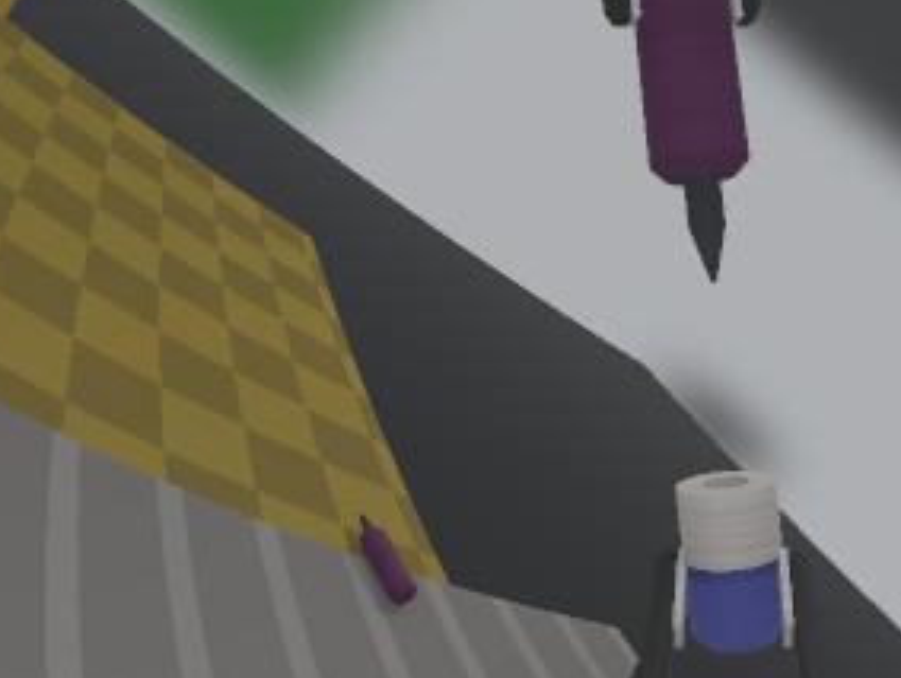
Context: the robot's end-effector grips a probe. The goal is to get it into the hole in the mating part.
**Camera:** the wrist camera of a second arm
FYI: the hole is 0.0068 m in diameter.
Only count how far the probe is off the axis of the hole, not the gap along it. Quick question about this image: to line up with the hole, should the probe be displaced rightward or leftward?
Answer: It should be displaced leftward.
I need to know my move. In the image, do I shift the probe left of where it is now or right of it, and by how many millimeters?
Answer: Left of it, 1.0 mm
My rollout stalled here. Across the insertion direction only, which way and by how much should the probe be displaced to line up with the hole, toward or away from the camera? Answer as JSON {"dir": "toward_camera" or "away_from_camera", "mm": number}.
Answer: {"dir": "away_from_camera", "mm": 4.7}
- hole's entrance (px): (725, 482)
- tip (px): (713, 282)
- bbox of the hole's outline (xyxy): [701, 476, 750, 488]
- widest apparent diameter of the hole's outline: 49 px
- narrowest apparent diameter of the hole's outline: 11 px
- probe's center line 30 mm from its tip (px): (687, 62)
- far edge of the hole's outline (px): (725, 476)
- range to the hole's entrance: 11.9 cm
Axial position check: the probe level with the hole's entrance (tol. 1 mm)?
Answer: no
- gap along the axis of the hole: 27.8 mm
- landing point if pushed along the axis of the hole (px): (734, 489)
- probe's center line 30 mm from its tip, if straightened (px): (693, 59)
